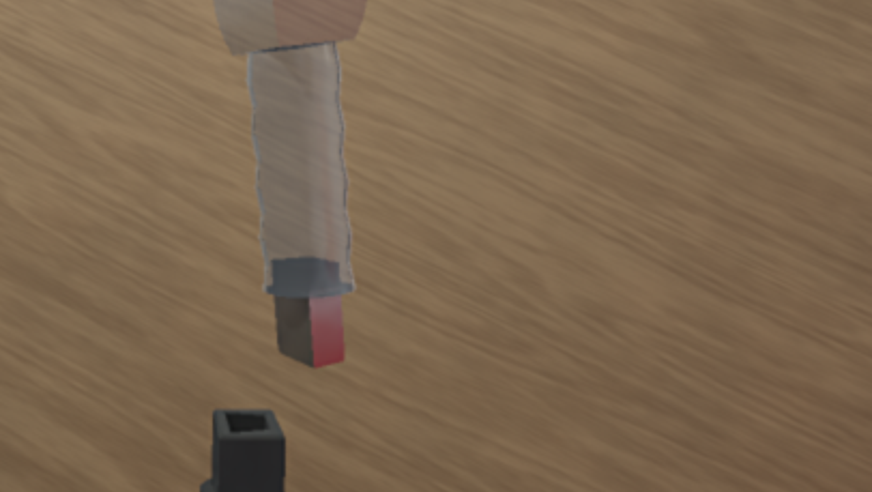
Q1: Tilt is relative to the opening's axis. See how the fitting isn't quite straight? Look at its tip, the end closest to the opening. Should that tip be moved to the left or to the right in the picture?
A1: Left

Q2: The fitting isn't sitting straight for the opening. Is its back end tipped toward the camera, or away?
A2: Toward

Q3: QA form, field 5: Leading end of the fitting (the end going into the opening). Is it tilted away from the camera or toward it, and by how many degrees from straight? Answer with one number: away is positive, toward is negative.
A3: 1.9°

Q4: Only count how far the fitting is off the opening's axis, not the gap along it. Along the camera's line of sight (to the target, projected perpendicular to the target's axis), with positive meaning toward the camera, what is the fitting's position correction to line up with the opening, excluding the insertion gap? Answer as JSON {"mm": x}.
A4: {"mm": -7}

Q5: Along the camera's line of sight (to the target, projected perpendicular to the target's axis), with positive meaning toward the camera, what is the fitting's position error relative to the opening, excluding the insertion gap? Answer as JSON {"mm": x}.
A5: {"mm": 7}

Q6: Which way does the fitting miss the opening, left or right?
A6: right

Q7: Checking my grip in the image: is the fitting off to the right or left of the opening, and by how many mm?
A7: Right, 8 mm

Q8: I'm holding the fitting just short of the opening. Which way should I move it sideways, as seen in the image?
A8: Left.
